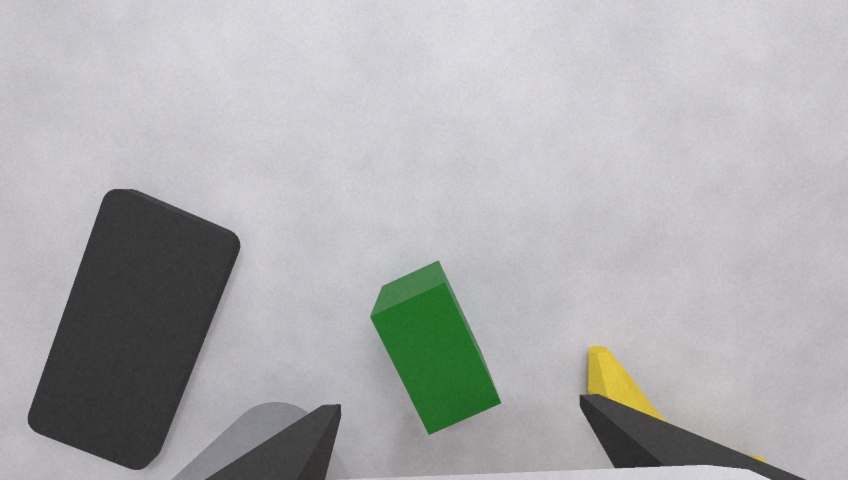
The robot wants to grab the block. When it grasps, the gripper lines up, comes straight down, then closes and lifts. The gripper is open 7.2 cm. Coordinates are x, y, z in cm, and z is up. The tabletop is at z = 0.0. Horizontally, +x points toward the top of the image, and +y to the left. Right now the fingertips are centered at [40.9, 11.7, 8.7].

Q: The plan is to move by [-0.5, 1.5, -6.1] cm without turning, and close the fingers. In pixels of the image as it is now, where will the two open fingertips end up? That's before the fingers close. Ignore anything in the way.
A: [336, 345] and [492, 339]

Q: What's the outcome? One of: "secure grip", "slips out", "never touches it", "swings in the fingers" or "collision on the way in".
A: secure grip

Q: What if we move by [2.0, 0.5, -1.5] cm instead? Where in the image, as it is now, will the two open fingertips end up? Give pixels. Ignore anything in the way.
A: [332, 328] and [548, 320]

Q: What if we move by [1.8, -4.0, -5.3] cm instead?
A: [456, 301] and [622, 295]

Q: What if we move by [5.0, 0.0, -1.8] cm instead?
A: [348, 237] and [564, 229]

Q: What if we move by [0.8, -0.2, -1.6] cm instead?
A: [355, 361] and [566, 353]

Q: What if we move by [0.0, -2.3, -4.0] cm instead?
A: [418, 354] and [595, 347]

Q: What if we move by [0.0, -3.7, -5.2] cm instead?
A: [450, 342] and [615, 336]

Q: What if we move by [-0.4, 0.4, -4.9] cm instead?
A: [355, 354] and [523, 348]
